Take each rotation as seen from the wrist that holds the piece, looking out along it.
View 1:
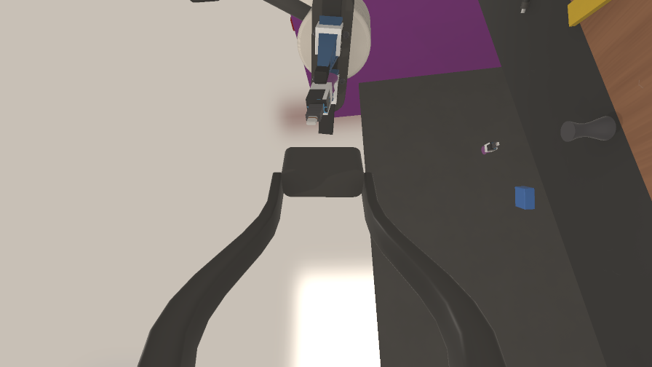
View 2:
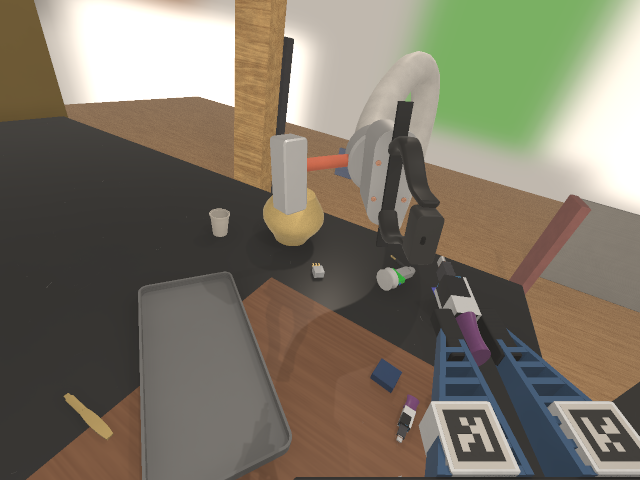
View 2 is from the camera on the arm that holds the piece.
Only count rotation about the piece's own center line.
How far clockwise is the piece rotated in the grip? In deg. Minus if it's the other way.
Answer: 7
